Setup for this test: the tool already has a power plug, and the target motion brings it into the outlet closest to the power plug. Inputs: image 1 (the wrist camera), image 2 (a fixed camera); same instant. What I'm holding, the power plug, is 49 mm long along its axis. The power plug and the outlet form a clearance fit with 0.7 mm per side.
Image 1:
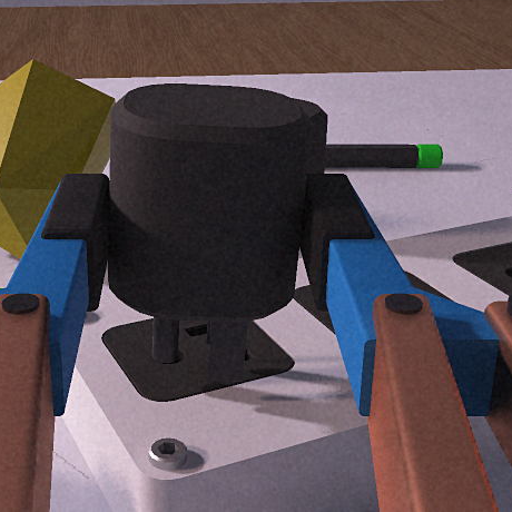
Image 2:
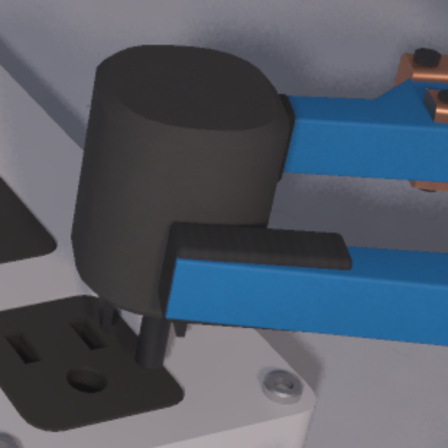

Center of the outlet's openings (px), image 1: (195, 348)
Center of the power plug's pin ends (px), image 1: (196, 359)
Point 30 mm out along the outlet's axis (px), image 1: (196, 209)
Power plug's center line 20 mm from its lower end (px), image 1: (202, 263)
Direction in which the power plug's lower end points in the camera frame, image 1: [-0.05, 0.92, 0.38]
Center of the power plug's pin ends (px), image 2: (144, 342)
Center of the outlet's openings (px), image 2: (70, 358)
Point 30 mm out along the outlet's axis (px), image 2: (93, 215)
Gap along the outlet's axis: 5 mm
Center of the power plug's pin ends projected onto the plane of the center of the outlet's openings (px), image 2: (140, 363)
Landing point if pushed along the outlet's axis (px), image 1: (196, 381)
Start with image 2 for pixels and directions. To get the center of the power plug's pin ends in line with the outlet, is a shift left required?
Yes
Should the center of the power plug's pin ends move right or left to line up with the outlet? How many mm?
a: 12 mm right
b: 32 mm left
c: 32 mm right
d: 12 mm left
d
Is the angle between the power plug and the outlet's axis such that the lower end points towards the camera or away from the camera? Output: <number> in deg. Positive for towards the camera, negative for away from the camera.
3
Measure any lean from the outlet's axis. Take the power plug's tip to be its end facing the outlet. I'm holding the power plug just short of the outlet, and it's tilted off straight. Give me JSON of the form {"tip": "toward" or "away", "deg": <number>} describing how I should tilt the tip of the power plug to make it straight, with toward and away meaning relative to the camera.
{"tip": "away", "deg": 3}
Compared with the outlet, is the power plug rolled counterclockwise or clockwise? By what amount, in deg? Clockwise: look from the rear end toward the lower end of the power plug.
24° clockwise
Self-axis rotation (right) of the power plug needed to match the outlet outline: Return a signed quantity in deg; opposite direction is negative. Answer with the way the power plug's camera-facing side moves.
24
